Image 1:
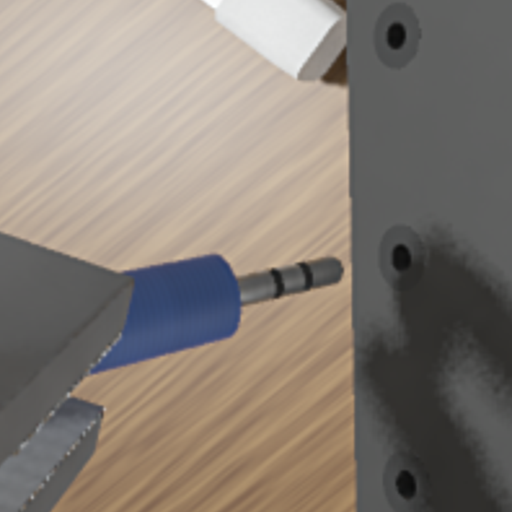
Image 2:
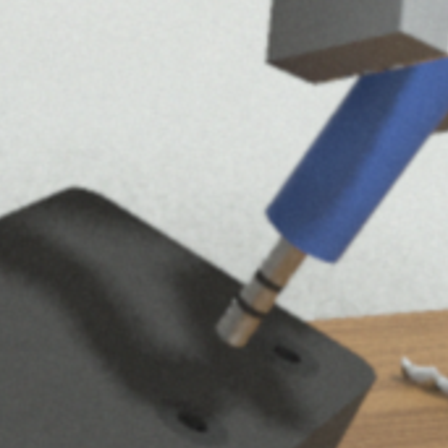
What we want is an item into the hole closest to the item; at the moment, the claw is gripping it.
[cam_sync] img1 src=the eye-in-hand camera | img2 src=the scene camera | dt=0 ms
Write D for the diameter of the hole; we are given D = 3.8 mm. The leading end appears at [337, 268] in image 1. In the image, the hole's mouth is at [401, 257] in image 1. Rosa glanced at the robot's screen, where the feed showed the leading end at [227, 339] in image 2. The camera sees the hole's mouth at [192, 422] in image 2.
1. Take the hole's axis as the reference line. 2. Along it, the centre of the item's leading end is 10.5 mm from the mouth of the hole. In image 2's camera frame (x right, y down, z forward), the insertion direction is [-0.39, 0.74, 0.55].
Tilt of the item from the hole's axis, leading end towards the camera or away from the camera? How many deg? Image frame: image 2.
4° towards

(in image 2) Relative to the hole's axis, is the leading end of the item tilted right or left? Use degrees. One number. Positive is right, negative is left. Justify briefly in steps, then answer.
Leading end at [227, 339]
30 mm back along its center line: [393, 107]
If it were straight, that would be at [354, 89]
The difference has a component of 42.7 px right
At about 10.04 px/mm, that's 42.7 / 10.04 = 4.3 mm
Its back end leans asin(4.3 / 30) = 8° that way, so its leading end points left
=> -8

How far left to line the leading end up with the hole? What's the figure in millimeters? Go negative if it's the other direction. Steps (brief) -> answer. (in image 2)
Leading end at [227, 339], hole at [192, 422]
Gap along the axis ≈ 10.5 mm
Pushed straight in, it lands at [186, 418]
Its miss has a component of 7.2 px left
Scale that way ≈ 9.12 px/mm
Offset = 7.2 / 9.12 = 0.8 mm
=> -0.8

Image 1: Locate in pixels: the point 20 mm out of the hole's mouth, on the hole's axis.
[260, 277]

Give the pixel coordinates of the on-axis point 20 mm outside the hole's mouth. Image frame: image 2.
[271, 268]

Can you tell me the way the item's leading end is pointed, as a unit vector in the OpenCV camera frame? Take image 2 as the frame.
[-0.53, 0.70, 0.49]

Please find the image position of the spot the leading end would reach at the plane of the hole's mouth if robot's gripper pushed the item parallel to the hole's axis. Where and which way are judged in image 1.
[405, 259]

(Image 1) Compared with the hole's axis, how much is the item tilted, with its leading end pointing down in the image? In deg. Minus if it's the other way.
-5

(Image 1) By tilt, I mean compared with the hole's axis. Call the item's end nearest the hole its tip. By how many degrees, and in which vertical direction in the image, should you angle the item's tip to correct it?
5° down
